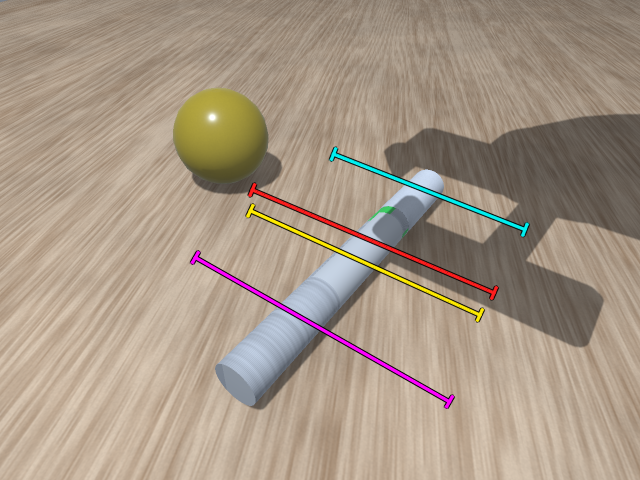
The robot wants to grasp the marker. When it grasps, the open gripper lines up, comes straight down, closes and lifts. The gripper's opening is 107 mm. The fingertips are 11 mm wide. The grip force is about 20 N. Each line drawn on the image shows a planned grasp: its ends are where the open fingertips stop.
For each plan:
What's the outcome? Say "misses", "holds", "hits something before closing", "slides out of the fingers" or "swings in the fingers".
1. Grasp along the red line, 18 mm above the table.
misses
